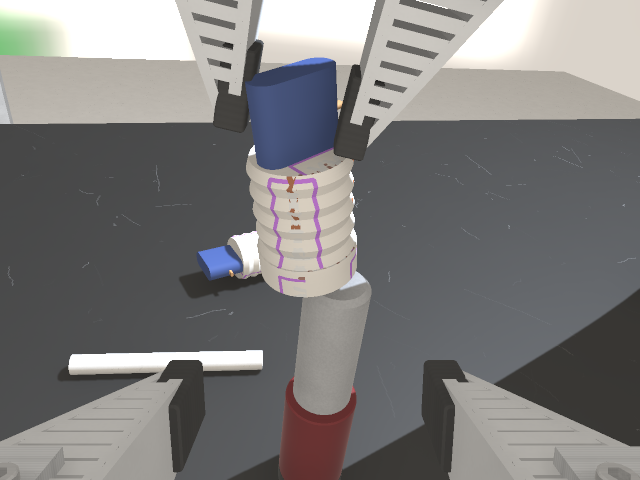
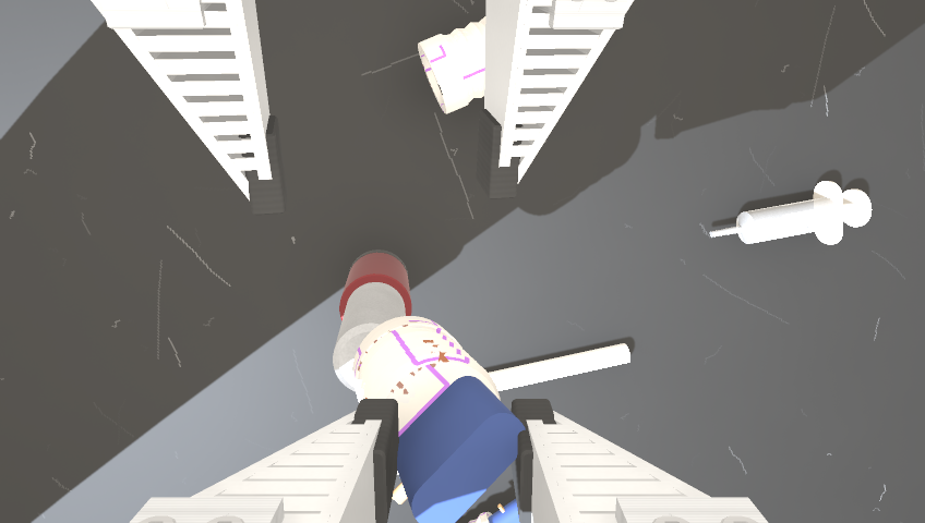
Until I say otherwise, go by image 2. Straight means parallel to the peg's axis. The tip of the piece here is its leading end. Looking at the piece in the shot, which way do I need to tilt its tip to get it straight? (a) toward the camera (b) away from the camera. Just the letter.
a
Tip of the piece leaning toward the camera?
No
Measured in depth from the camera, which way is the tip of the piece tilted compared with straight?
Away from the camera
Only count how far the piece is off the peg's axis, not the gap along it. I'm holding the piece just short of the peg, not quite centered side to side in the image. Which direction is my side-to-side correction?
Leftward.
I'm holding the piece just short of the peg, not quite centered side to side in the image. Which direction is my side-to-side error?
Rightward.
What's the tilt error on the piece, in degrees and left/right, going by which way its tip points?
9° left
